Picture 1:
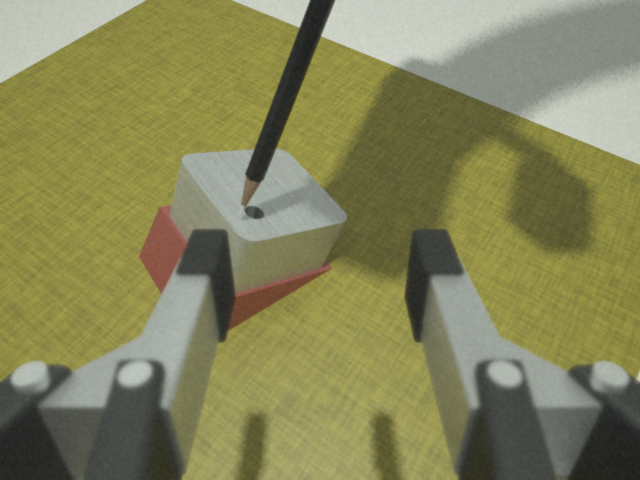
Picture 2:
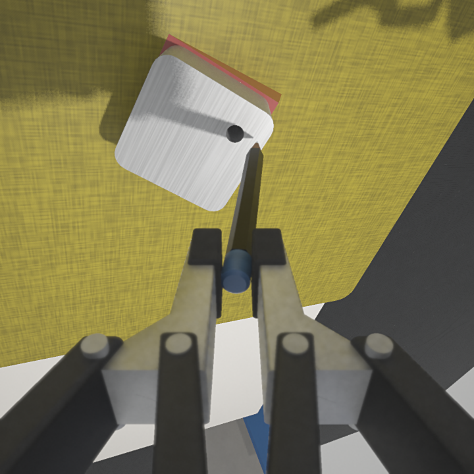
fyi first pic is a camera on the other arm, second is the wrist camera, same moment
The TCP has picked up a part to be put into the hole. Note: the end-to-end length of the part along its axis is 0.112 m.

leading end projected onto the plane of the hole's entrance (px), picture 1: x=237, y=221

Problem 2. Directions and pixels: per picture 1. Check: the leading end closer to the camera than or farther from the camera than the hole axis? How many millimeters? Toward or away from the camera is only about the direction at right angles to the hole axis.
10 mm closer
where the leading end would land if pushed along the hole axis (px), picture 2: x=256, y=138

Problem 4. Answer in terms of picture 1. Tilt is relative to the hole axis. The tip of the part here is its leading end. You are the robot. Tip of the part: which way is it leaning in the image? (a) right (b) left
b
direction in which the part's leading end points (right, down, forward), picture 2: [0.10, -0.54, 0.84]
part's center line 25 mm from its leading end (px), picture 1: x=259, y=163
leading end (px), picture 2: x=257, y=141
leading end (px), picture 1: x=240, y=213
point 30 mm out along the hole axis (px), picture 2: x=234, y=155

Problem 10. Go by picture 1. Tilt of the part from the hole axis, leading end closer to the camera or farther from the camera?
closer

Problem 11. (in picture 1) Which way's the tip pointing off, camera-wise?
Toward the camera.
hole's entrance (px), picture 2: x=235, y=133
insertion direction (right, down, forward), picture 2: [0.00, -0.55, 0.84]
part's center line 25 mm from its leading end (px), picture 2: x=254, y=160
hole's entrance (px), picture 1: x=254, y=212

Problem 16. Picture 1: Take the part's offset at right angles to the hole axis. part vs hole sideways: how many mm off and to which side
6 mm, left

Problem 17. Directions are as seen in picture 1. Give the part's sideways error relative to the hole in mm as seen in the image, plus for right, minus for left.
-6 mm

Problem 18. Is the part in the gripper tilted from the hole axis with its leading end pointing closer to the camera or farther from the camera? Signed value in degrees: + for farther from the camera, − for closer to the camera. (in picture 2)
1

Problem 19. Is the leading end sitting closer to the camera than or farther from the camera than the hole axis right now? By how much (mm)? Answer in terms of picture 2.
3 mm farther
